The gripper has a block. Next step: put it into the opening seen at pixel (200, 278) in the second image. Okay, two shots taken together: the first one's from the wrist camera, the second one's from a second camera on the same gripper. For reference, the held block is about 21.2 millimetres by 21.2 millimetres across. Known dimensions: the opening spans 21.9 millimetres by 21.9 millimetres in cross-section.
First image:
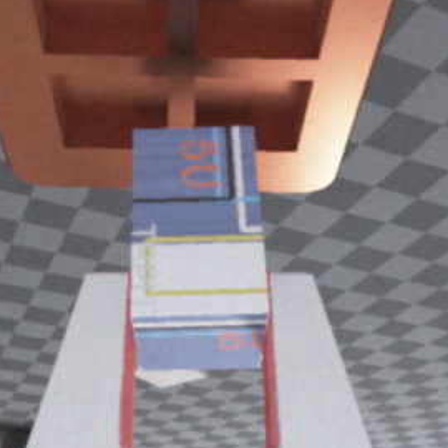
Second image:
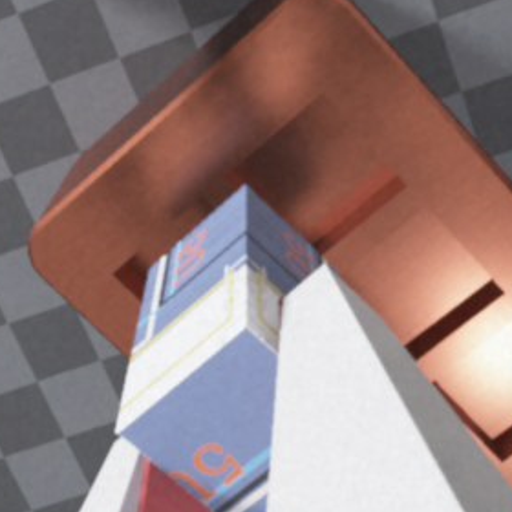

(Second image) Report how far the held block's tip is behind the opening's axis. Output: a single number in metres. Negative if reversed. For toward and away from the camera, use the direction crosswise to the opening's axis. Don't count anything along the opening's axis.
-0.0081

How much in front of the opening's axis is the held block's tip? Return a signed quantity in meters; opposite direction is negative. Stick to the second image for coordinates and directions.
0.0081

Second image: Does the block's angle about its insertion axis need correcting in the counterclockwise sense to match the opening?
No.

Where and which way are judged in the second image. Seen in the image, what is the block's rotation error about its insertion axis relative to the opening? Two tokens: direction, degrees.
anticlockwise 2

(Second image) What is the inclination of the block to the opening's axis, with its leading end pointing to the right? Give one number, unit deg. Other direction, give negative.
-1

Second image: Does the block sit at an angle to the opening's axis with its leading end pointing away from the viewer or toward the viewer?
Toward
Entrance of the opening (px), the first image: (249, 117)
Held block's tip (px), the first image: (194, 165)
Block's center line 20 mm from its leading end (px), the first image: (197, 255)
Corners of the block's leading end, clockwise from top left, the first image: (133, 128), (253, 126), (246, 197), (141, 200)
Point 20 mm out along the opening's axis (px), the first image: (252, 203)
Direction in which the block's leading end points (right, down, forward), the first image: [-0.03, -0.87, 0.48]
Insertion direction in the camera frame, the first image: [0.00, -0.90, 0.44]
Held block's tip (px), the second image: (243, 269)
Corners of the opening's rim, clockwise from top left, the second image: (111, 274), (202, 195), (288, 282), (197, 356)
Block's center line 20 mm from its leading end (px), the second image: (243, 345)
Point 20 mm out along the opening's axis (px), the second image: (191, 340)
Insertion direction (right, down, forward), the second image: [0.02, -0.25, 0.97]
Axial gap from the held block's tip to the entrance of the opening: 0.0115 m
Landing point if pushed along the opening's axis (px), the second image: (244, 239)
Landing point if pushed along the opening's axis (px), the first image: (194, 117)

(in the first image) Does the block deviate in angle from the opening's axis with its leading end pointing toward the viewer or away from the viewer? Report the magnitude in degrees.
3° away
